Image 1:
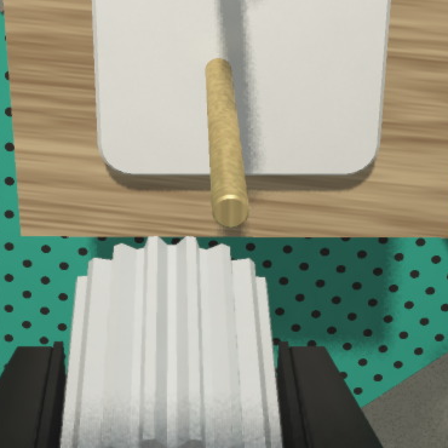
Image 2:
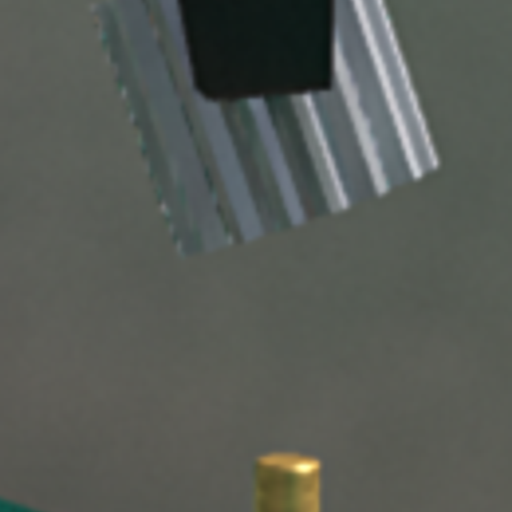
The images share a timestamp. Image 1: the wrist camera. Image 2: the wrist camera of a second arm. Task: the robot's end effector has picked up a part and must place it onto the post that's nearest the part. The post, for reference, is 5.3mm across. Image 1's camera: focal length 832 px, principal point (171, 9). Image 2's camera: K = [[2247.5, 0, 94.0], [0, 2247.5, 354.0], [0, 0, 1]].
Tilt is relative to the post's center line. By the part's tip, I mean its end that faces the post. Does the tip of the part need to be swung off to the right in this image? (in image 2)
No.
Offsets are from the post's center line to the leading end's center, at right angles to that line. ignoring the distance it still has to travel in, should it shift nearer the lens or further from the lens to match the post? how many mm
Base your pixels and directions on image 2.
nearer the lens, 7.9 mm
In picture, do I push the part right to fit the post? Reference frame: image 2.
No
